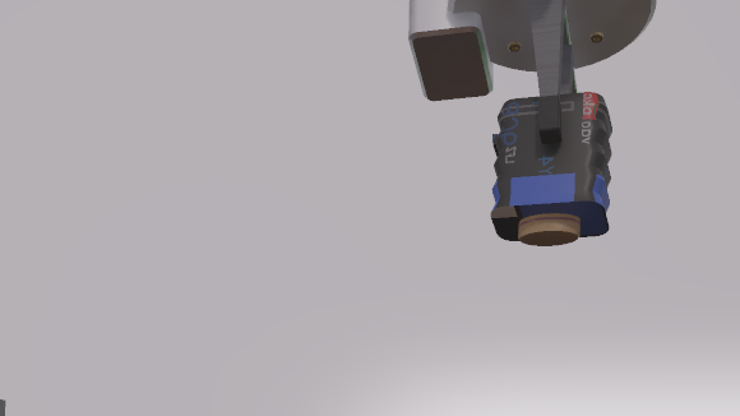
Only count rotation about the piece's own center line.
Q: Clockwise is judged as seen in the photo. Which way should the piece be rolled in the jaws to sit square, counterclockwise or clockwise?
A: clockwise
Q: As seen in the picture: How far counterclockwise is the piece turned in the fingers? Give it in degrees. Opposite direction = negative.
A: 4
